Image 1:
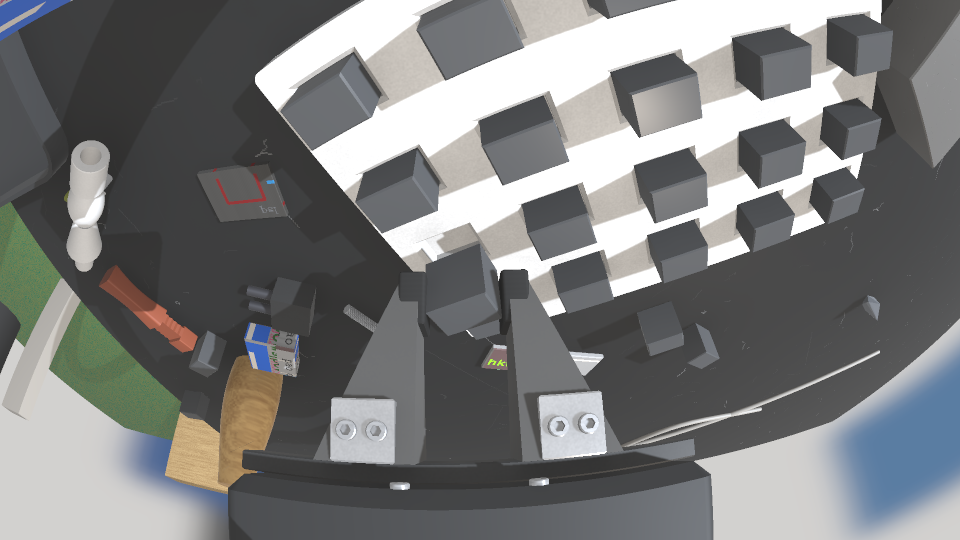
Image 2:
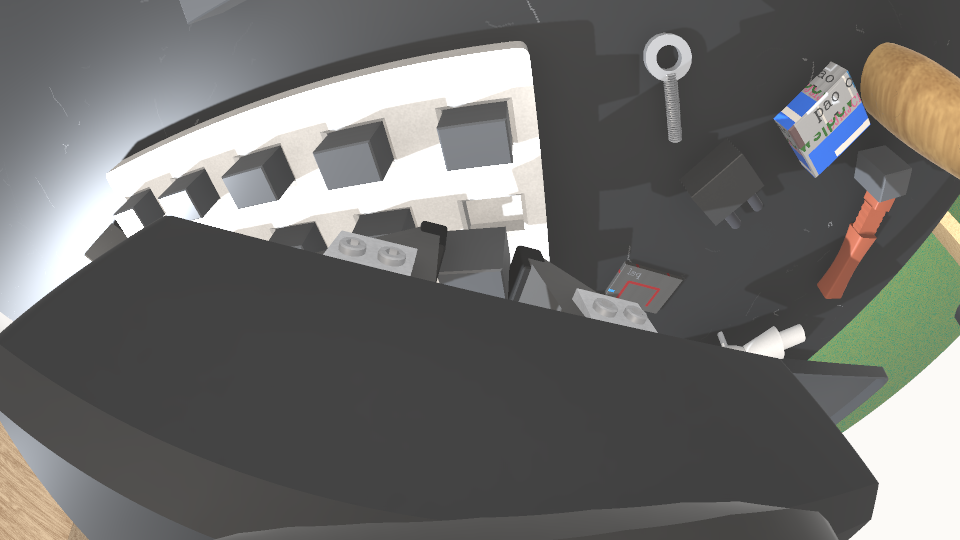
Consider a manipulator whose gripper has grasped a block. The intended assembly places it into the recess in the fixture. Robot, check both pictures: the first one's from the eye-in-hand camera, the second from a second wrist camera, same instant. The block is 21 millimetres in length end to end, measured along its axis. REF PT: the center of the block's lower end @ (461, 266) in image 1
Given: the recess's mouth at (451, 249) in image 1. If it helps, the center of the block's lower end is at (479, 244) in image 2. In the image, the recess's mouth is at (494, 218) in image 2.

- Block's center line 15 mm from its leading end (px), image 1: (464, 301)
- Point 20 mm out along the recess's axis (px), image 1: (451, 294)
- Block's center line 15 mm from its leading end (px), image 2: (474, 275)
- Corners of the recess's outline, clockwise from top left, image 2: (461, 203), (520, 197), (524, 232), (469, 237)
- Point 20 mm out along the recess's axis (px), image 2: (492, 255)
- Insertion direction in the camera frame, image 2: [0.05, -0.68, 0.73]
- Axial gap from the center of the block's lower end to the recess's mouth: 11 mm
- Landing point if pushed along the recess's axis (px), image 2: (481, 224)
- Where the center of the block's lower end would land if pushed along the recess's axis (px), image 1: (461, 241)
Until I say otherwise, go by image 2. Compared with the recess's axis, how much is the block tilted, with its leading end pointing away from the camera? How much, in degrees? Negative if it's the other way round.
-0.6
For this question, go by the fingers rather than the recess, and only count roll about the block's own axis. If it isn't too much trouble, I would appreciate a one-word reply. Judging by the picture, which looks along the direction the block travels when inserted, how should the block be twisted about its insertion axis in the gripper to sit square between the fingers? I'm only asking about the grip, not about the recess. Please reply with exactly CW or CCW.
CW
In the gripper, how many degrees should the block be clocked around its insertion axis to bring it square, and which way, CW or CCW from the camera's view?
25.2° CW
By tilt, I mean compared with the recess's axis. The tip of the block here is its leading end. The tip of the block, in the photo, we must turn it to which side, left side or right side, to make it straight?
left
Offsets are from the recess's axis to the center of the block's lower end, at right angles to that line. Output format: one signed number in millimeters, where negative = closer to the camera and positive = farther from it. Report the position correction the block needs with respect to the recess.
-3
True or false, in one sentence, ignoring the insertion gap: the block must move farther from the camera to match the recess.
False, it must not move farther from the camera.
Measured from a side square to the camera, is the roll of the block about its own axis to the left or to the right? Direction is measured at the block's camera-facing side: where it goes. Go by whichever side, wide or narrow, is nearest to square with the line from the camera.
Left
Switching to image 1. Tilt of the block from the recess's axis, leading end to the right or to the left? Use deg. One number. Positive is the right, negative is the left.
-2.4
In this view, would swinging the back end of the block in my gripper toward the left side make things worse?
No
